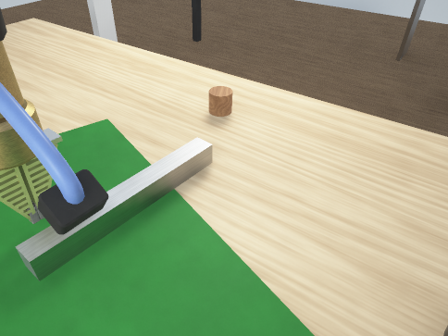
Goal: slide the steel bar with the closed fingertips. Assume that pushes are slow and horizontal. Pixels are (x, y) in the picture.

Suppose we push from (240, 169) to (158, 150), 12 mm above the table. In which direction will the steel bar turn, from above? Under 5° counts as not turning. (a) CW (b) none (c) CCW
c
